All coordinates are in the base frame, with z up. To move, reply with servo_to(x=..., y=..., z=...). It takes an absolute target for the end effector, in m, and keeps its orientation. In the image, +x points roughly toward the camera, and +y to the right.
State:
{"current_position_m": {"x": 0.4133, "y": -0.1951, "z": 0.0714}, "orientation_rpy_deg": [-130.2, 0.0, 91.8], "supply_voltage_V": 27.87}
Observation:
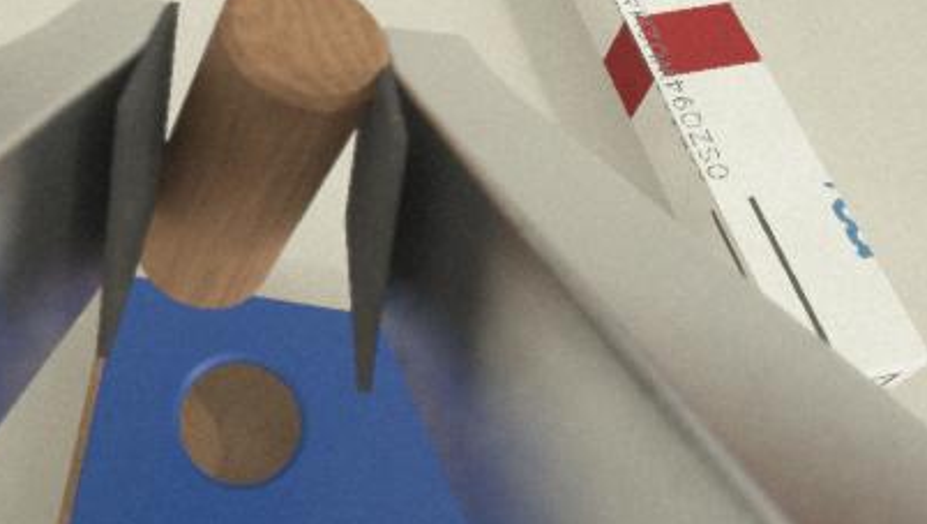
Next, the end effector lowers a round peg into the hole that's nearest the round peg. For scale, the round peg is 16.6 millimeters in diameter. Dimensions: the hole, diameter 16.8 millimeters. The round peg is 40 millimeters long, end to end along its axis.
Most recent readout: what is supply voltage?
27.87 V

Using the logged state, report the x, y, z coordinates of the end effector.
{"x": 0.4133, "y": -0.1951, "z": 0.0714}

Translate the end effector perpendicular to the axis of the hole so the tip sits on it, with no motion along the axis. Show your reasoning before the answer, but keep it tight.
Now at {"x": 0.4133, "y": -0.1951, "z": 0.0714}
Move by {"x": 0.0069, "y": 0.0074, "z": 0.0000}
x: 0.4133 + 0.0069 = 0.4202
y: -0.1951 + 0.0074 = -0.1877
z: 0.0714 + 0.0000 = 0.0714
Answer: servo_to(x=0.4202, y=-0.1877, z=0.0714)
